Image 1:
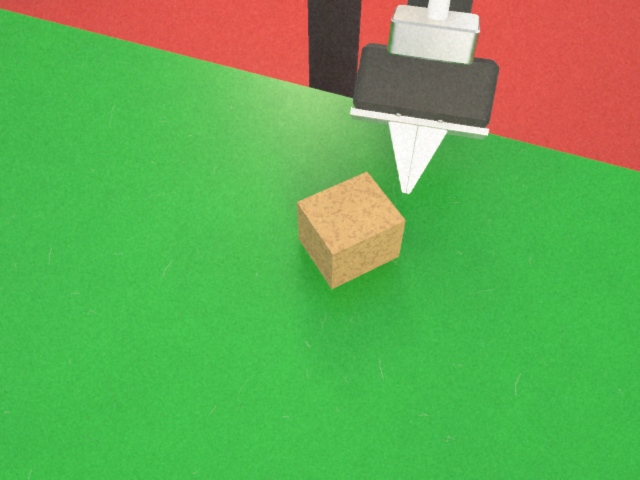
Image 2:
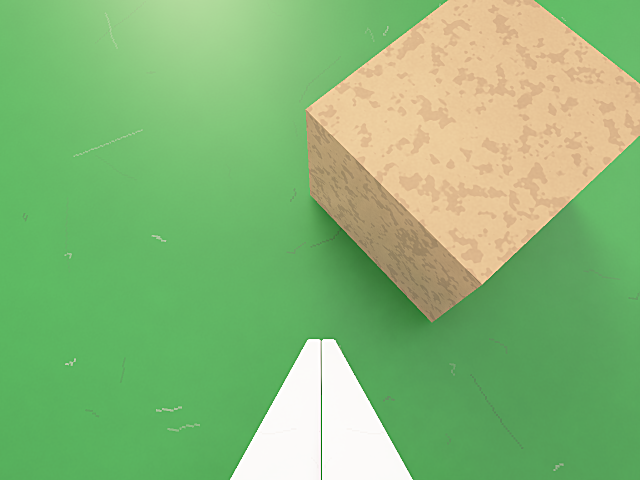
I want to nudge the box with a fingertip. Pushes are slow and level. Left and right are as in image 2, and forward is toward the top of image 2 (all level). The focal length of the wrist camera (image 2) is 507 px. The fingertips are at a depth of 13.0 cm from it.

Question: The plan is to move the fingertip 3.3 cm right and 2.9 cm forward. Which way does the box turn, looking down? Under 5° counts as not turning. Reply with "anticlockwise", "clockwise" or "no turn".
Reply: anticlockwise

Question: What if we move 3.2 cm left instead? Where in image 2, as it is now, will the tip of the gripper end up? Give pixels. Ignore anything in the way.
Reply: (196, 350)
